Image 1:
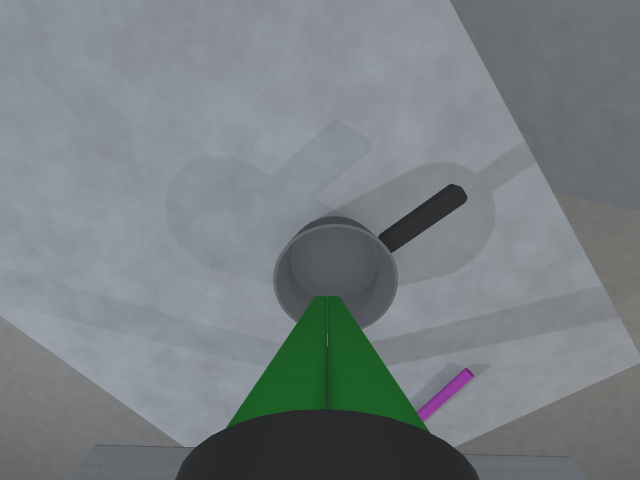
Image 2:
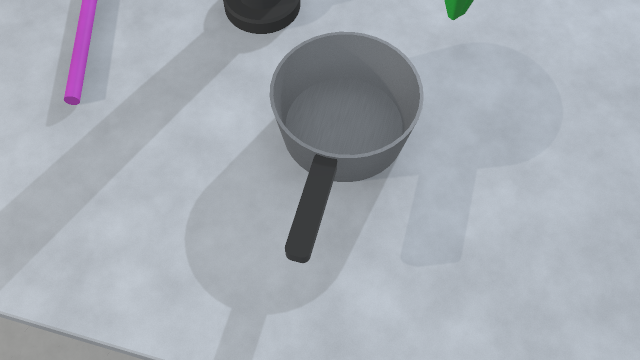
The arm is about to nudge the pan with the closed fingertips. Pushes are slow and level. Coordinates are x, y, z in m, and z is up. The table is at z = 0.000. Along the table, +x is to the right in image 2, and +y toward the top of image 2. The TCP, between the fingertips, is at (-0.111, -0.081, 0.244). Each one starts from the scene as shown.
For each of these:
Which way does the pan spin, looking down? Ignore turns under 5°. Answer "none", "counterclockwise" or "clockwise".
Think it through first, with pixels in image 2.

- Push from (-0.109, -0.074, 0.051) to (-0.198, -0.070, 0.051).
Center of mass: (343, 119)
Path: (414, 155) to (319, 151)
Looking along the push, its line passes 0.055 m left of the center of mass.
Pushing on the left turns it clockwise.
Answer: clockwise

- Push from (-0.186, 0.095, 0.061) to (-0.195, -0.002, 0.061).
Center of mass: (343, 119)
Path: (330, 10) to (321, 85)
Looking along the push, its line passes 0.023 m right of the center of mass.
Pushing on the right turns it counterclockwise.
Answer: counterclockwise

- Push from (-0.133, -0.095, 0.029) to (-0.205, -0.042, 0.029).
Center of mass: (343, 119)
Path: (388, 185) to (311, 138)
Looking along the push, its line passes 0.040 m left of the center of mass.
Pushing on the left turns it clockwise.
Answer: clockwise

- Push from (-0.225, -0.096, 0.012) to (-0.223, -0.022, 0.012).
Center of mass: (343, 119)
Path: (291, 194) to (295, 129)
Looking along the push, its line passes 0.049 m left of the center of mass.
Pushing on the left turns it clockwise.
Answer: clockwise

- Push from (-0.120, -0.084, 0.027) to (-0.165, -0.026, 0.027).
Center of mass: (343, 119)
Path: (399, 176) to (352, 125)
Looking along the push, its line passes 0.001 m right of the center of mass.
That leaves almost no lever to turn it.
Answer: none

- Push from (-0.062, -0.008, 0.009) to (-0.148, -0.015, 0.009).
Center of mass: (343, 119)
Path: (449, 120) to (367, 125)
The line of the push goes through the center of mass.
That leaves almost no lever to turn it.
Answer: none
